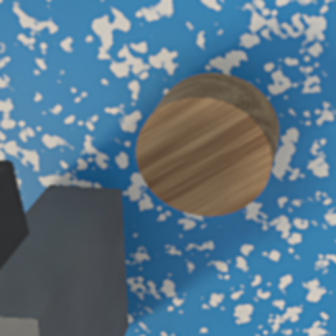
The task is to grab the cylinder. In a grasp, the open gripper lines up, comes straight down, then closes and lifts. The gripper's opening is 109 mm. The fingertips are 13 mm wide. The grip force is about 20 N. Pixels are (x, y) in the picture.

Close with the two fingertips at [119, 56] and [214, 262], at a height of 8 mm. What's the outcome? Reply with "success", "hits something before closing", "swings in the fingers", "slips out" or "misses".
slips out
